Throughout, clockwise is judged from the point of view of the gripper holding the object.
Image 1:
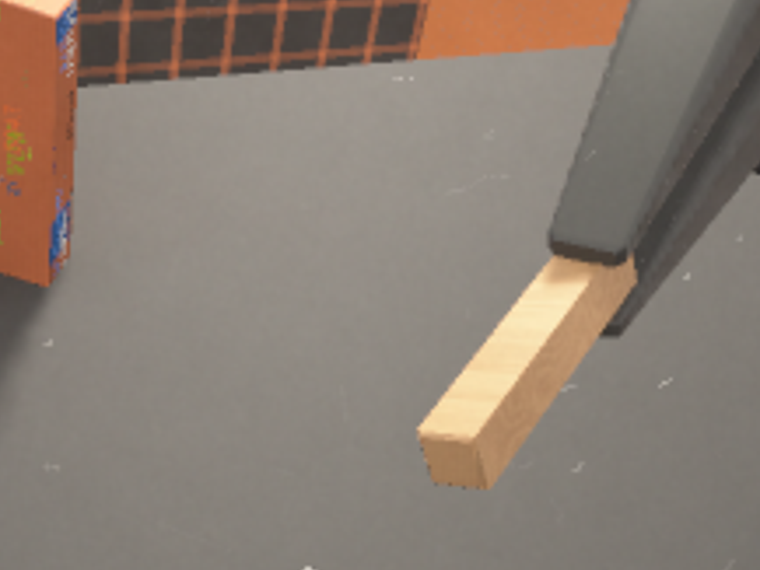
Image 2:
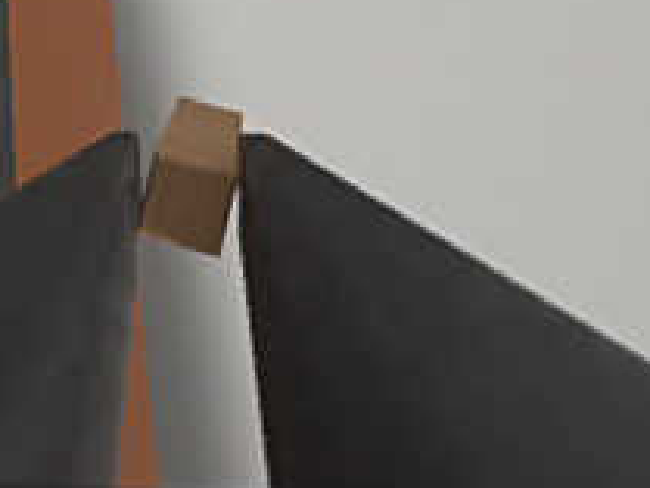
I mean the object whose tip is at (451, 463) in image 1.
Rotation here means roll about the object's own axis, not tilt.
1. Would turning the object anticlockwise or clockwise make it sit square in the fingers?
Anticlockwise

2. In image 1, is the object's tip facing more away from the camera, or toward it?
Toward
